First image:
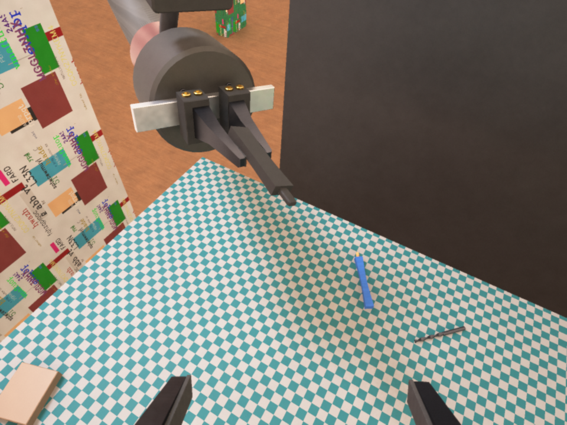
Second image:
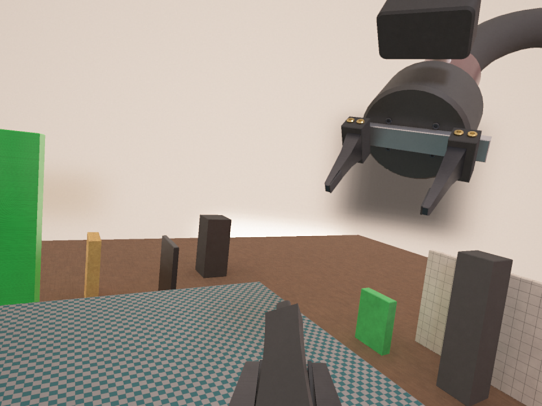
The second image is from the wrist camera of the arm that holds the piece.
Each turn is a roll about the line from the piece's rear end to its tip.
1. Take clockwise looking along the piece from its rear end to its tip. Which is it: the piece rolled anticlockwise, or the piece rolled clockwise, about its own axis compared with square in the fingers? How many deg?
anticlockwise, 16.8°

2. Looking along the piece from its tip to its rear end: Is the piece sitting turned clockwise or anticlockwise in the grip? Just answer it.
clockwise

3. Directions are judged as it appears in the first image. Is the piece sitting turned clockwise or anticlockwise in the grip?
clockwise
